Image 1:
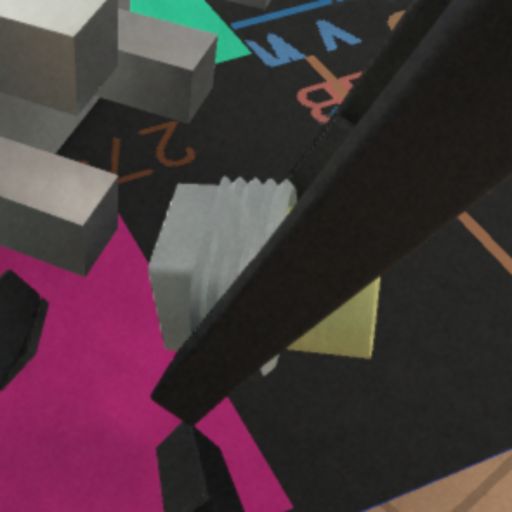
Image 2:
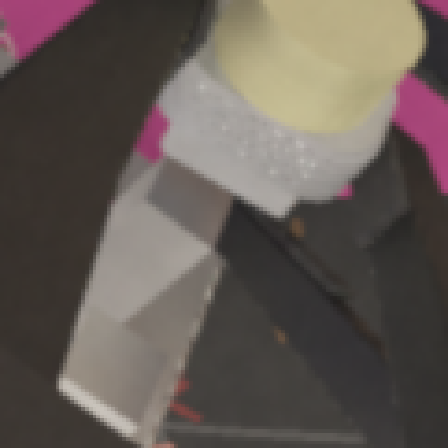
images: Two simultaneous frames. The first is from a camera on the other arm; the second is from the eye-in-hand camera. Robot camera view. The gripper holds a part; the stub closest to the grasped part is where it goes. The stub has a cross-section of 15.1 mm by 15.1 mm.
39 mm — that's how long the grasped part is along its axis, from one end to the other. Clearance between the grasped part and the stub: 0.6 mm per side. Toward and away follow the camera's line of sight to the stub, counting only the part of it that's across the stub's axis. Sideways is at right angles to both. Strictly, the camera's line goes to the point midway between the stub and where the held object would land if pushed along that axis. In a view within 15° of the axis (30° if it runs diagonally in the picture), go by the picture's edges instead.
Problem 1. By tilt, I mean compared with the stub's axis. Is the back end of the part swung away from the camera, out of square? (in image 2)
No
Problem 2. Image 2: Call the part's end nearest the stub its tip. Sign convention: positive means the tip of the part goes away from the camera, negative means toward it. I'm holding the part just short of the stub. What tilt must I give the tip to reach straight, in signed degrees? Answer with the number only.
-13
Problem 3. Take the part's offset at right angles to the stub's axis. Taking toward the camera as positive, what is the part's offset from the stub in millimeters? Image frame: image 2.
-5 mm
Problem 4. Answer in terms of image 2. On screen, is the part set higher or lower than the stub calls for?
higher
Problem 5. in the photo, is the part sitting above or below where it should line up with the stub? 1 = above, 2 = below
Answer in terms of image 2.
1
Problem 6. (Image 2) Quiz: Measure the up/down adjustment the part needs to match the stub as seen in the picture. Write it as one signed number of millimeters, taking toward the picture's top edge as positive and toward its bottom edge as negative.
-2 mm
